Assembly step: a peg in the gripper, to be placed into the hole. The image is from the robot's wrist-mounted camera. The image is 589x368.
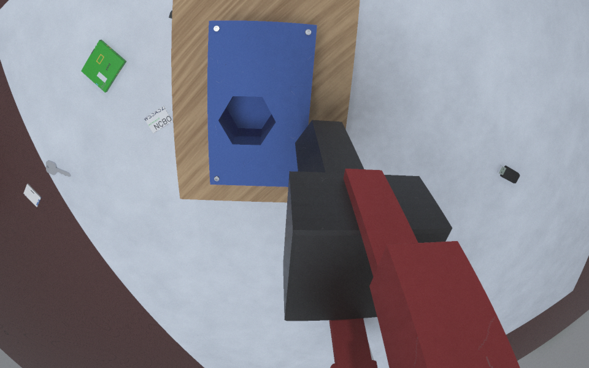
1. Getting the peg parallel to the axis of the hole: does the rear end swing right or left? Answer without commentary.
Right

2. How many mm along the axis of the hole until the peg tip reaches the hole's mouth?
Unclear when looking along the axis: about 18 to 40 mm. A look from the side would settle it.

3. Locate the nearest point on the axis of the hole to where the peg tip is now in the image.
(243, 133)

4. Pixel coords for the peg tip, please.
(324, 144)

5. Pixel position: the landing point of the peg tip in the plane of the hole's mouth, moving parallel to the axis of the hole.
(316, 130)

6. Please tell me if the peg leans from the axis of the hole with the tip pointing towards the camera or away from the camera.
Towards

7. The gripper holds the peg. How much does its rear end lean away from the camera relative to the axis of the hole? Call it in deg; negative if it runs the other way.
+8

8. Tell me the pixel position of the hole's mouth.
(246, 121)

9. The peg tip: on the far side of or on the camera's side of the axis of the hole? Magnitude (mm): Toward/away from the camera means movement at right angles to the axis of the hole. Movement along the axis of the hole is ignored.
Far side, 16 mm

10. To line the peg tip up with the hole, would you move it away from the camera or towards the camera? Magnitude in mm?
Towards, 16 mm

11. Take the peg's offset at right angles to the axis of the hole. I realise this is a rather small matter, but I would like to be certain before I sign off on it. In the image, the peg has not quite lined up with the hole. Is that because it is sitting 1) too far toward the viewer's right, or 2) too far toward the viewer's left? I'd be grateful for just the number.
1

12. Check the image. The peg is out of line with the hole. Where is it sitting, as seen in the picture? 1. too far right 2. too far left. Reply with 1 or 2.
1

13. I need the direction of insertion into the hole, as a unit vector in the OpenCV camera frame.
[-0.07, -0.44, 0.89]

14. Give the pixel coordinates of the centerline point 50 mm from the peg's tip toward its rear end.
(337, 192)

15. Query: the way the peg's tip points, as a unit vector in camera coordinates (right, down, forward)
[-0.04, -0.57, 0.82]

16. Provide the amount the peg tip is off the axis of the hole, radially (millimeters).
49 mm
